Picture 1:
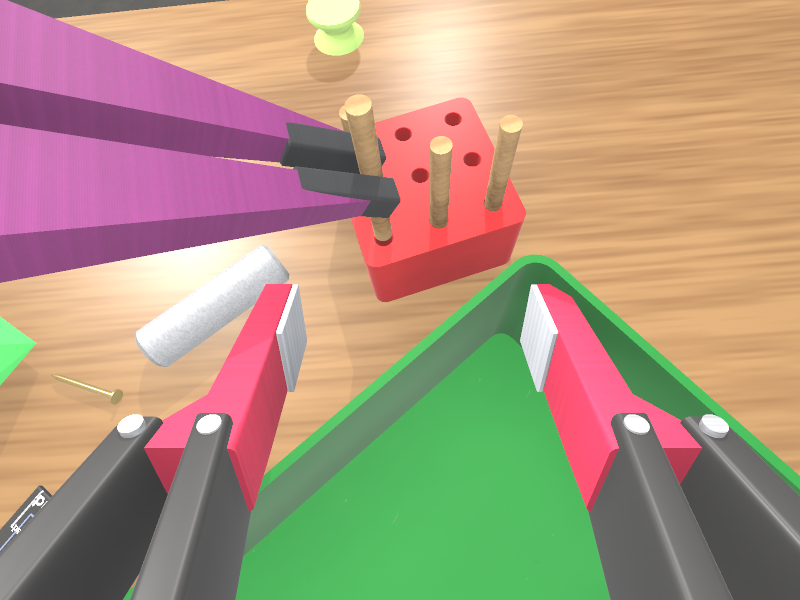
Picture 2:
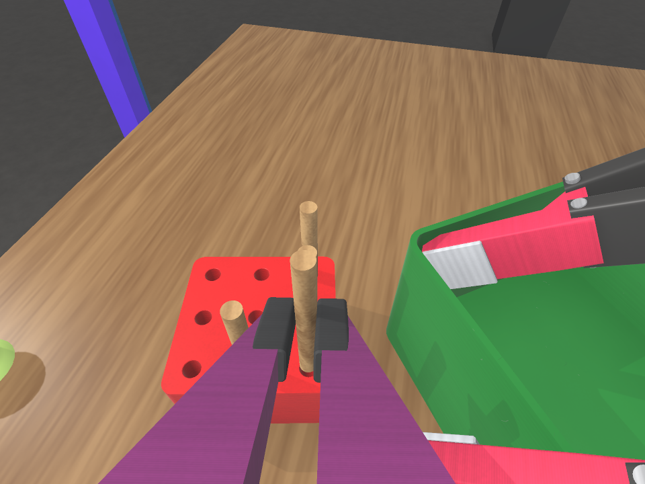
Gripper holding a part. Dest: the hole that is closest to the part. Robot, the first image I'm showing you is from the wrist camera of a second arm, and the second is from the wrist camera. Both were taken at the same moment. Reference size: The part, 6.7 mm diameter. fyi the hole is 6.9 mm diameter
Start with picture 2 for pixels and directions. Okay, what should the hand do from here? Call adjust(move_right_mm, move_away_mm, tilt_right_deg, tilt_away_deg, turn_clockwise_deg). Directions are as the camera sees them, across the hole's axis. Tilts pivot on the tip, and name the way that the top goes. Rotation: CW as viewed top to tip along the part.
adjust(0.0, -0.1, 0, 0, 0)
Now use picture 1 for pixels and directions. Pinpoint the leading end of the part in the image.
(383, 233)
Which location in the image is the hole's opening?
(383, 237)
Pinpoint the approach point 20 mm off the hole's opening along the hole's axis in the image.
(378, 208)
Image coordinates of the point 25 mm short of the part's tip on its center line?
(375, 193)
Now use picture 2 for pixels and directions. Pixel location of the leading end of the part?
(308, 363)
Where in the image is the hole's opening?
(308, 367)
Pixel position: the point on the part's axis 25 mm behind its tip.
(306, 331)
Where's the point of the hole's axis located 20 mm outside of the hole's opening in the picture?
(307, 343)
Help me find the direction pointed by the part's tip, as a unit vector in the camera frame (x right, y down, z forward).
[-0.02, 0.66, 0.75]
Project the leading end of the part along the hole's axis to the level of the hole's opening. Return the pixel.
(308, 367)
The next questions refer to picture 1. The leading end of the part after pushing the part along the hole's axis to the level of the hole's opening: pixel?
(384, 237)
